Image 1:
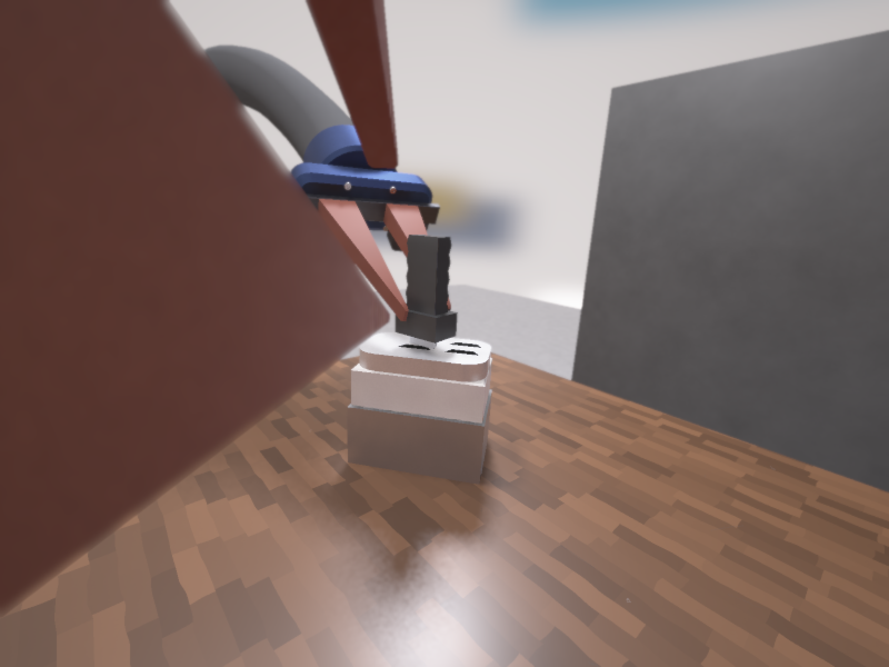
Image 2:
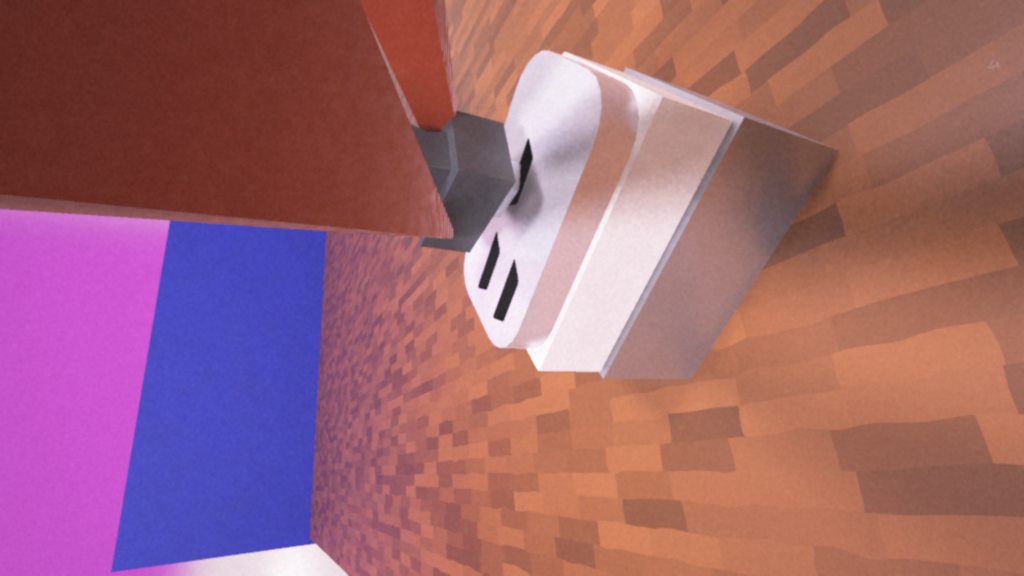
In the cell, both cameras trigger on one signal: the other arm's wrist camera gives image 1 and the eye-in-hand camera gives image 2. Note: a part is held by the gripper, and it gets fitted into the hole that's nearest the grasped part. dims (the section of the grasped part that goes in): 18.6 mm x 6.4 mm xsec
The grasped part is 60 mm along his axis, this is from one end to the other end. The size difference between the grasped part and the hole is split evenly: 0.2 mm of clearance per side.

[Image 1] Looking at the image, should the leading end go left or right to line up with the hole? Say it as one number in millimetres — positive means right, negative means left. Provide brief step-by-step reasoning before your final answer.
Leading end at [424, 344], hole at [415, 346]
Gap along the axis ≈ 1.9 mm
Pushed straight in, it lands at [424, 347]
Its miss has a component of 9.6 px right
Scale that way ≈ 1.76 px/mm
Offset = 9.6 / 1.76 = 5.5 mm
=> -5.5
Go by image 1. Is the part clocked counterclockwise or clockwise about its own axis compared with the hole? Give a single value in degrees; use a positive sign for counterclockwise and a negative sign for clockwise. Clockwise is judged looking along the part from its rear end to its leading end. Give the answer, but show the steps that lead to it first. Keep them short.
Across its leading end, its midline runs from [413, 341] to [437, 348]
Matched to the hole, that would run from [410, 342] to [439, 346]
So it's rolled about 26° clockwise
=> -26
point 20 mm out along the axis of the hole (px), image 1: [416, 312]
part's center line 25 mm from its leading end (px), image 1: [426, 301]
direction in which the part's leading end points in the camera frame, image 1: [-0.05, 0.96, 0.26]
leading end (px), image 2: [507, 195]
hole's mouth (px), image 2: [520, 176]
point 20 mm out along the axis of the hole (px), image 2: [447, 161]
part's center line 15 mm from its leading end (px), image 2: [453, 184]
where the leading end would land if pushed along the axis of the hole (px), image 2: [513, 196]
